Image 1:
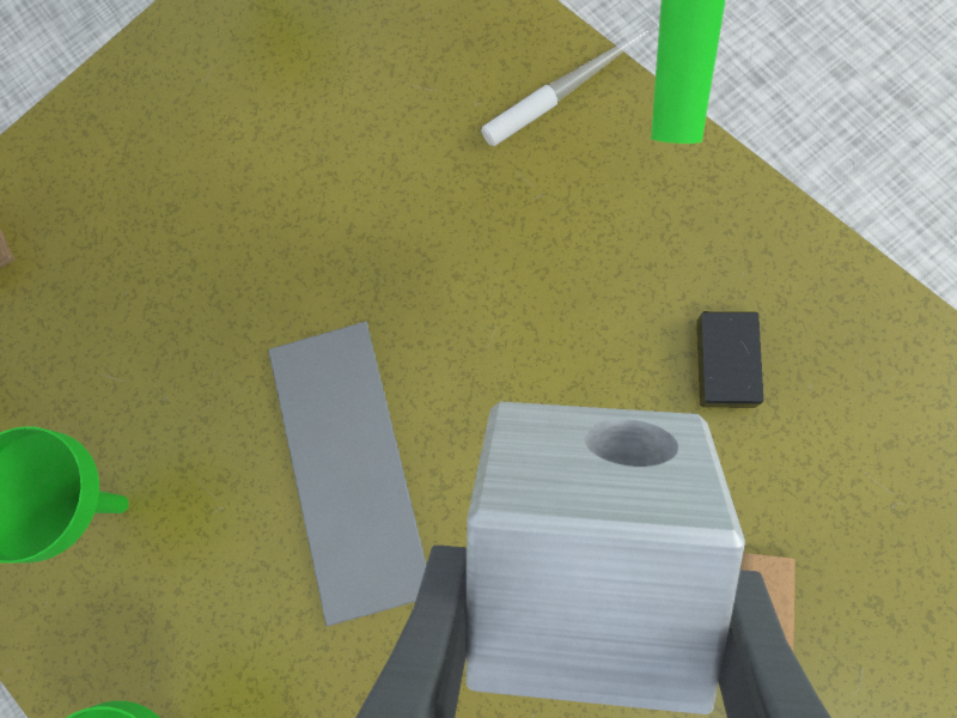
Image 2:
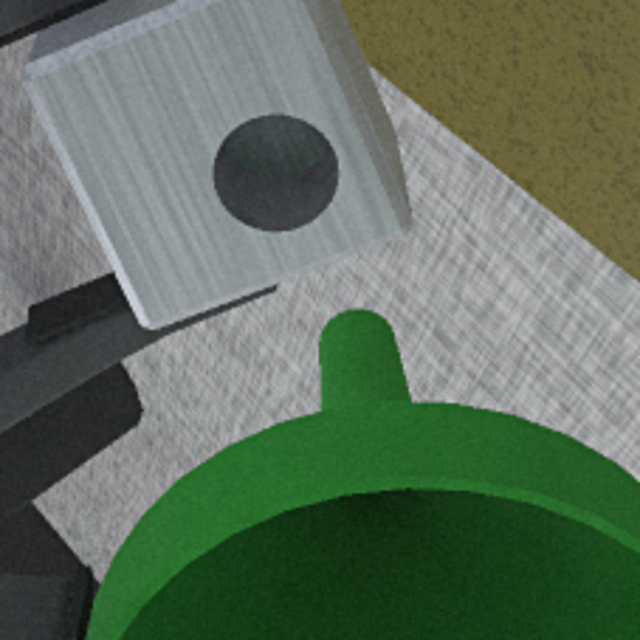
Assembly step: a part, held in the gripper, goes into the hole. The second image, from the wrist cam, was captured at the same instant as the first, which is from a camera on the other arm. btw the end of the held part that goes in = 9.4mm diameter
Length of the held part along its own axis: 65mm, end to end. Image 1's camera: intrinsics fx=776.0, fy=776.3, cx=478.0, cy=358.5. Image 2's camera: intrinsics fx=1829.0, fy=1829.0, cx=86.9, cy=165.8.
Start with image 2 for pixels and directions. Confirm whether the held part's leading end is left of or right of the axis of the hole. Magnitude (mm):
8 mm right
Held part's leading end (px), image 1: [676, 139]
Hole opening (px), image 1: [630, 441]
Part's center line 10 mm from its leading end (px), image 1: [684, 68]
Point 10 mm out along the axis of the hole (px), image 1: [636, 388]
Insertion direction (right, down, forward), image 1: [-0.01, 0.91, 0.41]
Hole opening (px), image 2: [275, 174]
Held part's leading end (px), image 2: [357, 343]
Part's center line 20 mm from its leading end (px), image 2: [370, 442]
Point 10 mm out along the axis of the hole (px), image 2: [275, 203]
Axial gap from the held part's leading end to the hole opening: 48 mm
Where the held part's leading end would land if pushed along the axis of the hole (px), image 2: [340, 172]
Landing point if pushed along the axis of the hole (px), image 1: [644, 421]
